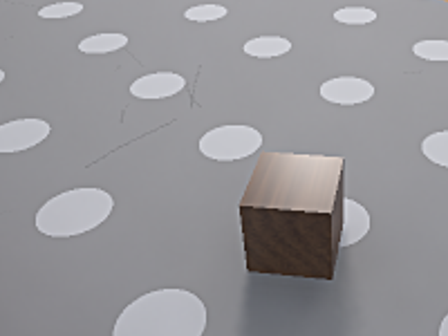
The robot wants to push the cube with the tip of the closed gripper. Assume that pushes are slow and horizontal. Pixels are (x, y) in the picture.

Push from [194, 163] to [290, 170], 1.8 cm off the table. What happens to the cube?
It slides, and turns clockwise by about 40° (seen from above).
